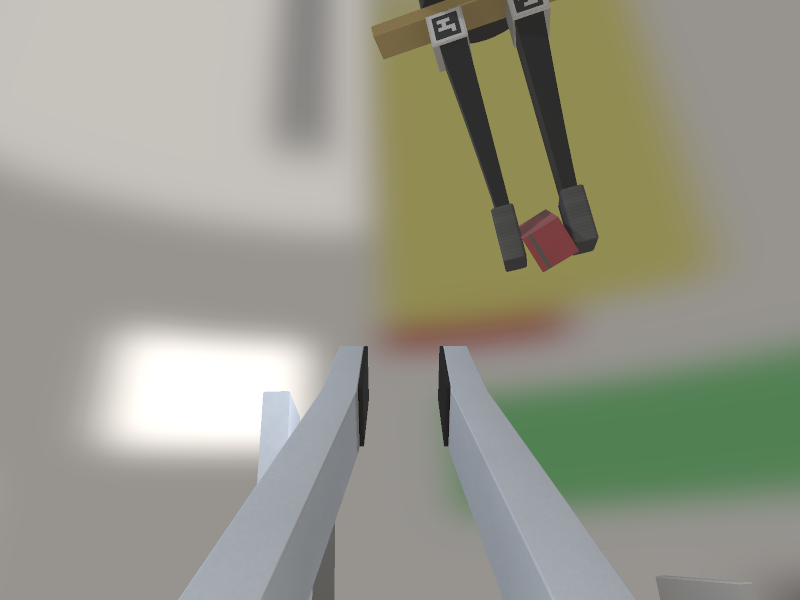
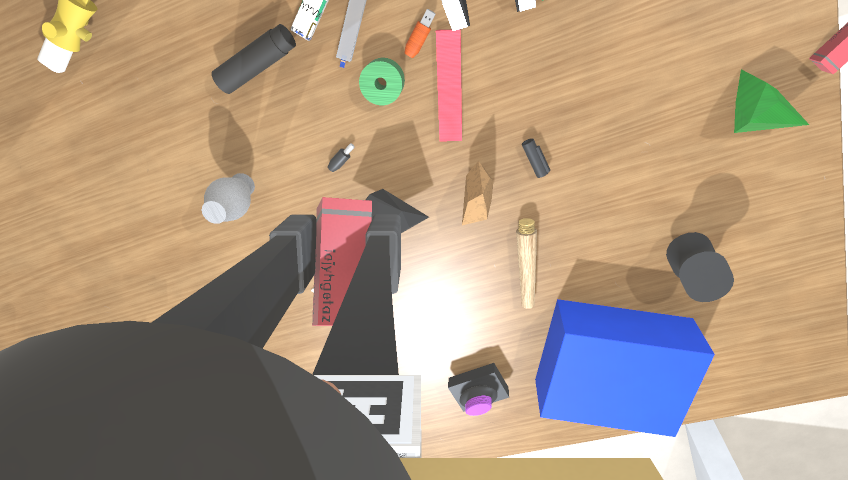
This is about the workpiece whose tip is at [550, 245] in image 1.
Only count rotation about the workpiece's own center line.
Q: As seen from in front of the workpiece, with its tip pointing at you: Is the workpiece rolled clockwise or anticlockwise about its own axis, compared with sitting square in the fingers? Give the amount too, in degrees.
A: 18° anticlockwise
